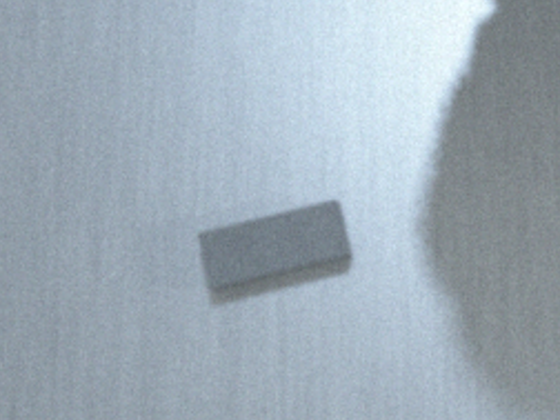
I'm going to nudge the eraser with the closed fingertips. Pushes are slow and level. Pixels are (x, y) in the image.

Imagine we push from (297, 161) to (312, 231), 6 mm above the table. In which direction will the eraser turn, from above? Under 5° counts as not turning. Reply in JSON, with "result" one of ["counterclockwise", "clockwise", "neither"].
{"result": "clockwise"}
